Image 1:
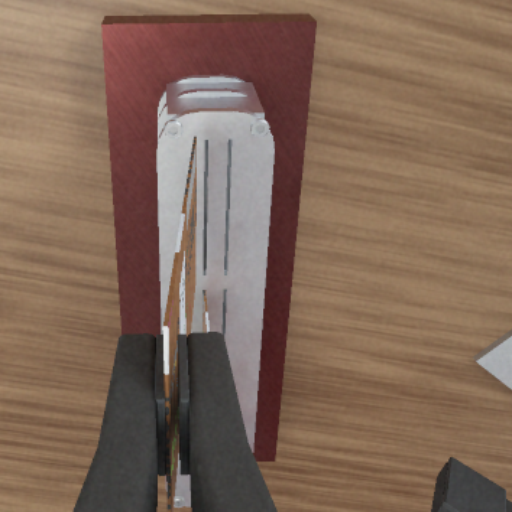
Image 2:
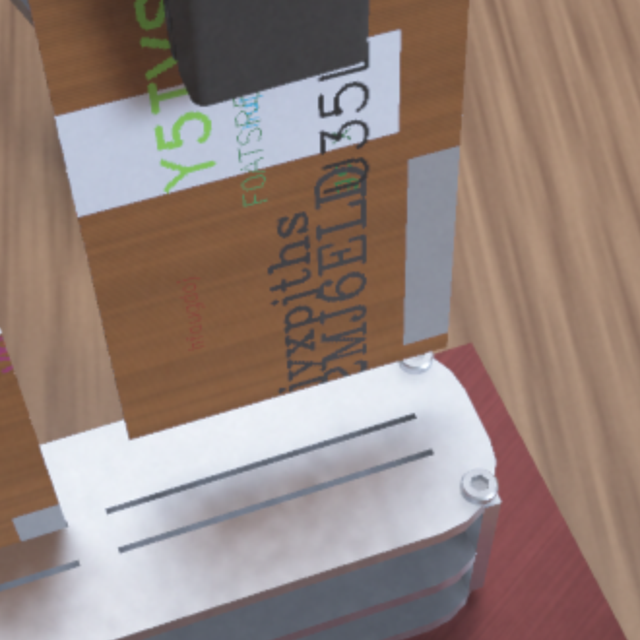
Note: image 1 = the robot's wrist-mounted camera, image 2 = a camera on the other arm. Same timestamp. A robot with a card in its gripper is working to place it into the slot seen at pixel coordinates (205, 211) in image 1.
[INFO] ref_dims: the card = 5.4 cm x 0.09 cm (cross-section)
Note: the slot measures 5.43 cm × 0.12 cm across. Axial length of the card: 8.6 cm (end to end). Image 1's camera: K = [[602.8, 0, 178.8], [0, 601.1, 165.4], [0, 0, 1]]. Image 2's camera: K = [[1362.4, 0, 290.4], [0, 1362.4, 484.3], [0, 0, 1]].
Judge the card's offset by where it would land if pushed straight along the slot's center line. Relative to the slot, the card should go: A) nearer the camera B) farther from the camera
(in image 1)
B
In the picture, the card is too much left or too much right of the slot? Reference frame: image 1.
Too much left
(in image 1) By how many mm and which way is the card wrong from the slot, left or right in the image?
4 mm left
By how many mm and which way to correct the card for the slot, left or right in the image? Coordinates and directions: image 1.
4 mm right
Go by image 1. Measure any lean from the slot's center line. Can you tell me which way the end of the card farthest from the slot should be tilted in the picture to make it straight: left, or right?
Right
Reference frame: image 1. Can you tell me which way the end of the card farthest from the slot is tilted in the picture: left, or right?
Left
